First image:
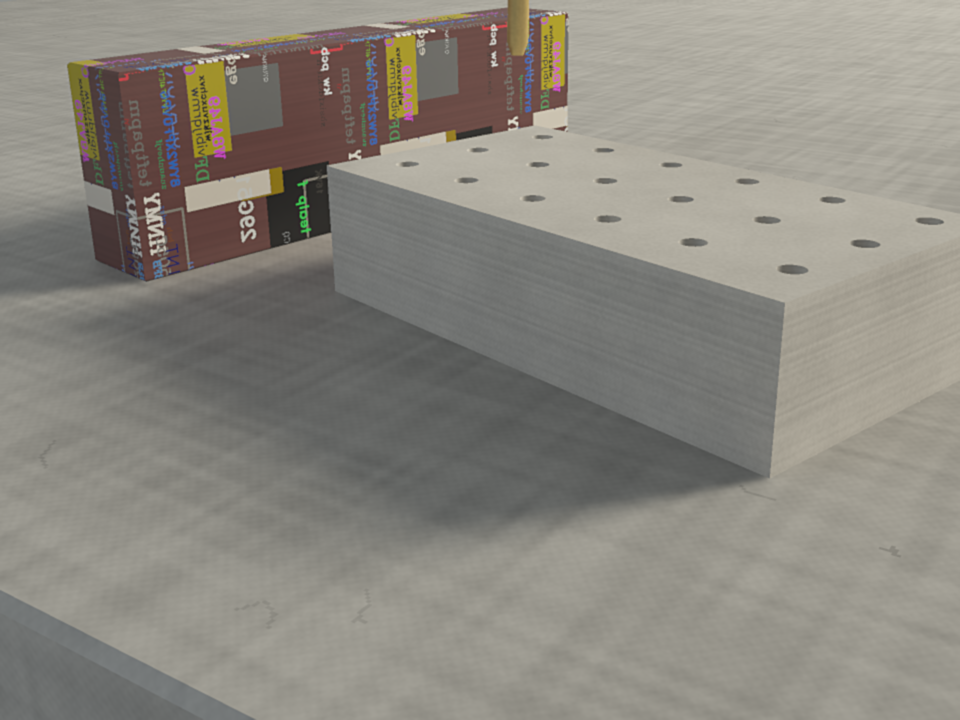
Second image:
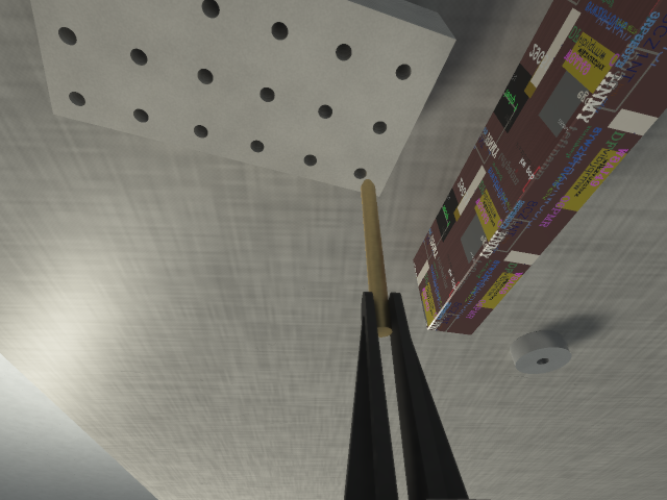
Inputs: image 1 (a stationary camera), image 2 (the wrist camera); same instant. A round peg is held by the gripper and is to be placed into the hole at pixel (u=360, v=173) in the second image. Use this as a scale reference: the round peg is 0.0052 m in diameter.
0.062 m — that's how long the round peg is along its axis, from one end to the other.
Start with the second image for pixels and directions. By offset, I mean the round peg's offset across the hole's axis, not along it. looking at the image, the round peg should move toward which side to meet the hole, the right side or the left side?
the left side

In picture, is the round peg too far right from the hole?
Yes

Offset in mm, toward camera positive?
11.1 mm

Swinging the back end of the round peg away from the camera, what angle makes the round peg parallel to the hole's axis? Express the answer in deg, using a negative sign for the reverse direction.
-3

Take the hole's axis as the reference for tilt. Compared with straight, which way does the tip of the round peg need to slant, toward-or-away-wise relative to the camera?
Away from the camera

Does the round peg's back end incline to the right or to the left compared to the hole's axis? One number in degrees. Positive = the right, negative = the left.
-1
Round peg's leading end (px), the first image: (517, 54)
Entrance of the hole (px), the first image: (542, 137)
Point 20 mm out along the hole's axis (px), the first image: (542, 58)
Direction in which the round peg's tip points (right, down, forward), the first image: [-0.01, 0.94, 0.34]
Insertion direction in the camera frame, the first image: [0.02, 0.93, 0.38]
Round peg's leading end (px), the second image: (367, 182)
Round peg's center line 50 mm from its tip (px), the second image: (378, 294)
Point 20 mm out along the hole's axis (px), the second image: (363, 202)
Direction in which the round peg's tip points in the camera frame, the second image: [0.00, -0.74, 0.67]
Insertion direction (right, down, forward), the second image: [-0.01, -0.71, 0.71]
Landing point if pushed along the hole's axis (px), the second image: (363, 150)
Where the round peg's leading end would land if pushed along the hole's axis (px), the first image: (517, 144)

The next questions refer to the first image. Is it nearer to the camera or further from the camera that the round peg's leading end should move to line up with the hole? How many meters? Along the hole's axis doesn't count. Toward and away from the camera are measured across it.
Further, 0.0094 m

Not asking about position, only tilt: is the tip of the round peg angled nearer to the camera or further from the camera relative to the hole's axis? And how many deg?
Nearer, 2 degrees
